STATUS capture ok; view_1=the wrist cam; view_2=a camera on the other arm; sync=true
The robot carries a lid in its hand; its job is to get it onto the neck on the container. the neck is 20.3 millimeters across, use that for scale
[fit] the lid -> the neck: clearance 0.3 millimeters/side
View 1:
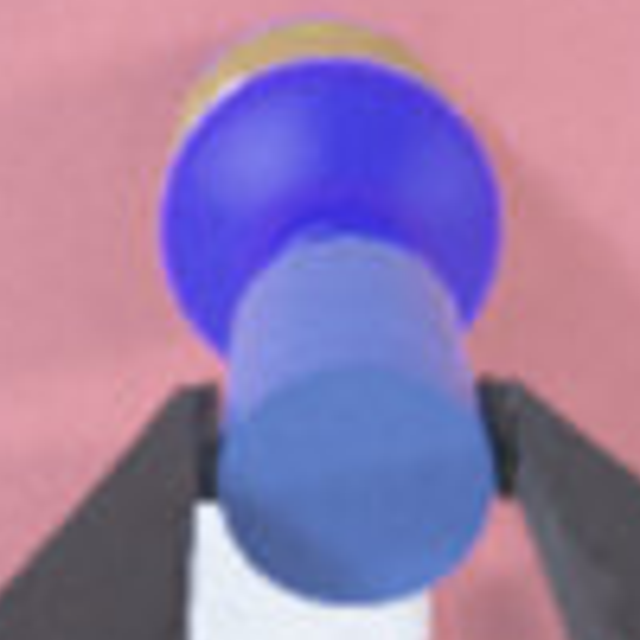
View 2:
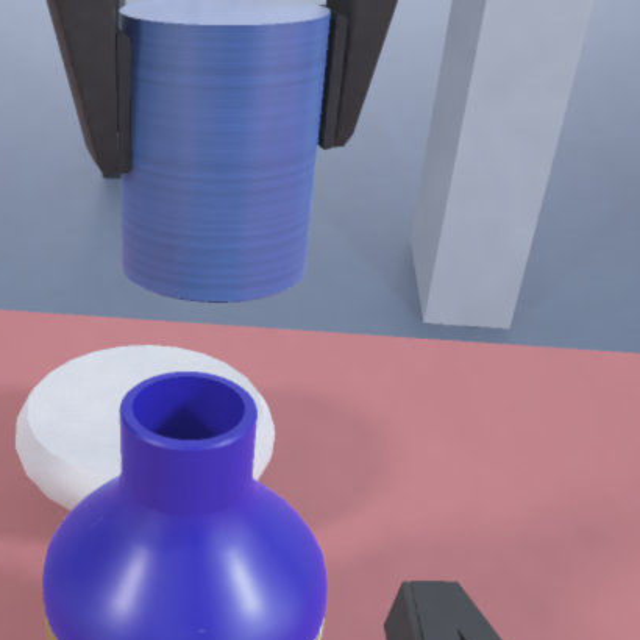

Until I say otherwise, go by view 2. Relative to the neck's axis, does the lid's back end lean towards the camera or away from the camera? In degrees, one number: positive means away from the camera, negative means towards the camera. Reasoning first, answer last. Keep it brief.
Leading end at (212, 267)
30 mm back along its center line: (223, 15)
If it were straight, that would be at (222, 20)
The difference has a component of 6.2 px away from the camera
At about 2.17 px/mm, that's 6.2 / 2.17 = 2.9 mm
Its back end leans asin(2.9 / 30) = 6° that way, so its leading end points towards the camera
=> 6
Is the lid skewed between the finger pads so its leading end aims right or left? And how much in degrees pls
left, 2 degrees
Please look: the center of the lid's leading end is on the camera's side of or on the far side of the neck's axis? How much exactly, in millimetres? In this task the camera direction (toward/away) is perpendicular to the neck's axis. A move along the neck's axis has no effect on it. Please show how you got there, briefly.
View 2: leading end at (212, 267), neck at (188, 406)
View 1: leading end at (346, 344), neck at (347, 307)
Let g be the gap along the axis, d the offset away from view 2's camera, and s the offset to the right in view 2
s ≈ 2.7 mm
In view 2 it looks 18.1 mm out along the axis: 0.82 g + 0.57 d - 0.01 s = 18.1
In view 1 it looks 3.7 mm out along the axis: 0.31 g + 0.81 d - 0.49 s = 3.7
Solving: g = 24.2 mm, d = -3.1 mm
=> camera's side, 3.1 mm
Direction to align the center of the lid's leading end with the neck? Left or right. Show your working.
Leading end at (212, 267), neck at (188, 406)
Gap along the axis ≈ 23.9 mm
Pushed straight on, it lands at (206, 418)
Its miss has a component of 18.6 px right
Scale that way ≈ 6.86 px/mm
Offset = 18.6 / 6.86 = 2.7 mm
=> left
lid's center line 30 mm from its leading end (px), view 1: (355, 488)
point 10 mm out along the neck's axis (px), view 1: (352, 334)
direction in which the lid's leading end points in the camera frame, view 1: [-0.01, -0.39, 0.92]
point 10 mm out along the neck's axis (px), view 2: (189, 348)
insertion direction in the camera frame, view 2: [0.02, 0.80, 0.60]
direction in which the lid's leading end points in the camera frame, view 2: [0.00, 0.85, 0.53]
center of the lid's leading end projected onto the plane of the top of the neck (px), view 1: (334, 278)
